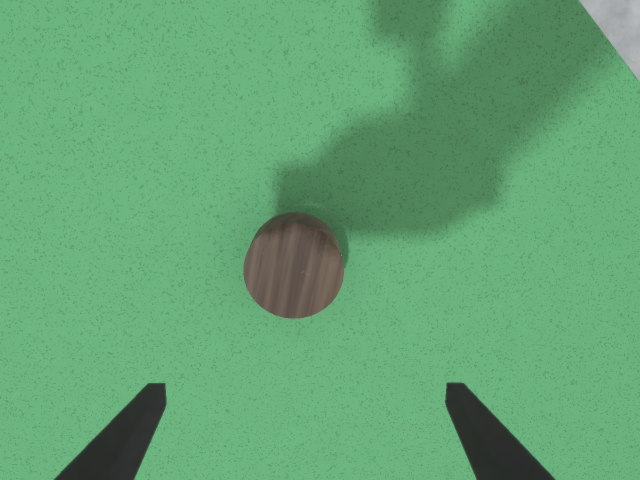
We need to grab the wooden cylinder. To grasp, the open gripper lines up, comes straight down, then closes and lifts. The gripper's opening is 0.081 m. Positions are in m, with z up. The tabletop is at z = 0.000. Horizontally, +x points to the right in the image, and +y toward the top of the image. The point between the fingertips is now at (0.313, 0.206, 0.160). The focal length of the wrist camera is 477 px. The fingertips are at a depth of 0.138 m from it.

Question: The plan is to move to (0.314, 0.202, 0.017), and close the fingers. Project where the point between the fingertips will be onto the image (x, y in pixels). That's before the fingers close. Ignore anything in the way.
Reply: (308, 260)

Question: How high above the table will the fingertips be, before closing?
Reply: 0.017 m

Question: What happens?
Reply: It's held firmly, and lifts cleanly.

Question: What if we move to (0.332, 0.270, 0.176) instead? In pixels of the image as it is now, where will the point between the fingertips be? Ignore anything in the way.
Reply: (389, 179)

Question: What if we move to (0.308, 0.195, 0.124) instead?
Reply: (293, 365)
